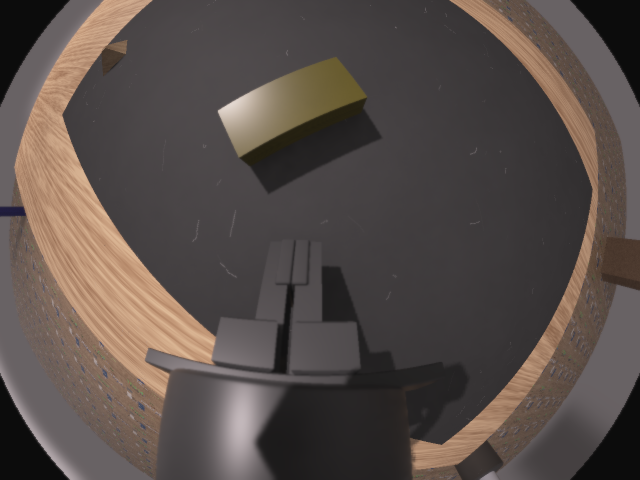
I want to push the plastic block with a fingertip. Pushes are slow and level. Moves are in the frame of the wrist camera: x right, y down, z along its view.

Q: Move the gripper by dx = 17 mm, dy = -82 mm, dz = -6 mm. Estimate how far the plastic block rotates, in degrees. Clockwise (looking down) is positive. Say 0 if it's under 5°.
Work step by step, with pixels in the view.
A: The push goes from (296, 254) to (330, 99).
In the view, it goes mostly up.
The center of mass is at (291, 107).
The push's line passes right of the center of mass.
Pushing up, right of the center of mass, turns it counterclockwise.
Answer: -27
